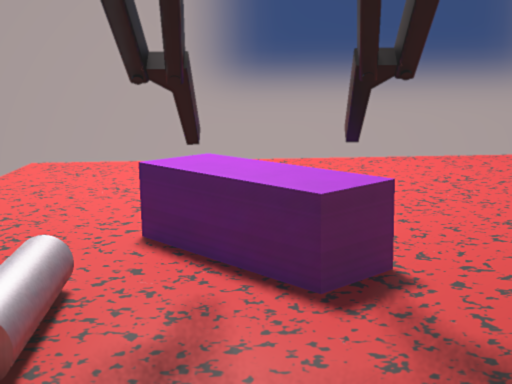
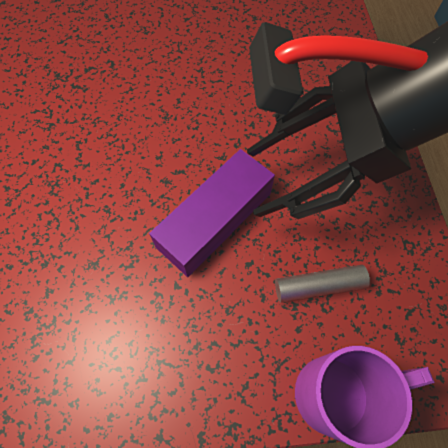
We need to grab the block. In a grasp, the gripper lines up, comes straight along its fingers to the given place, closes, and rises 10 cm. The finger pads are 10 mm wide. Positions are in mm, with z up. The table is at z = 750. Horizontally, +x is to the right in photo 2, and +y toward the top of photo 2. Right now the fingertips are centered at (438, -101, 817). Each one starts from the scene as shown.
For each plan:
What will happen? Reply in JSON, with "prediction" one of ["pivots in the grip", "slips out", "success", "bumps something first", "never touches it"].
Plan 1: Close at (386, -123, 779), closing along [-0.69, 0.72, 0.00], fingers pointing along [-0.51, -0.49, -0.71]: {"prediction": "success"}
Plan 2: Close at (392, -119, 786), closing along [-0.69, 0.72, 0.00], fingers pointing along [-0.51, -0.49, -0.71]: {"prediction": "success"}
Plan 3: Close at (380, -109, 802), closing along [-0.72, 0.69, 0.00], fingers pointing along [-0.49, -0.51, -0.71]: {"prediction": "never touches it"}
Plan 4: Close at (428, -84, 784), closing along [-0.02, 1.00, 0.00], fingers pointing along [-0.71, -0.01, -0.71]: {"prediction": "bumps something first"}
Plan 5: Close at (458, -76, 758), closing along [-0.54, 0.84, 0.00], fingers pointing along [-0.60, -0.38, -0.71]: {"prediction": "slips out"}
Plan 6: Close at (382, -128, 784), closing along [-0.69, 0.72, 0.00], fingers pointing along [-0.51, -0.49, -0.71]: {"prediction": "success"}
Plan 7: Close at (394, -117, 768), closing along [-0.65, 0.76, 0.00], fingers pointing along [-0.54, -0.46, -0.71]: {"prediction": "success"}
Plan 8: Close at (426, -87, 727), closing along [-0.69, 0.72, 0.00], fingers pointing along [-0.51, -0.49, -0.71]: {"prediction": "bumps something first"}
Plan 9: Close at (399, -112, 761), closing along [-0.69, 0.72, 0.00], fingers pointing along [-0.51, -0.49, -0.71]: {"prediction": "success"}
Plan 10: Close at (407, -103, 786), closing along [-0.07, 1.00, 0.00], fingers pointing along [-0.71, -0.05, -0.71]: {"prediction": "bumps something first"}
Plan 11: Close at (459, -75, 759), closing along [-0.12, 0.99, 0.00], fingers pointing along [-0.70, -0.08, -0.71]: {"prediction": "slips out"}
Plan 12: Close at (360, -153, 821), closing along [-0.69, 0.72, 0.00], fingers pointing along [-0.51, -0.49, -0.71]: {"prediction": "never touches it"}
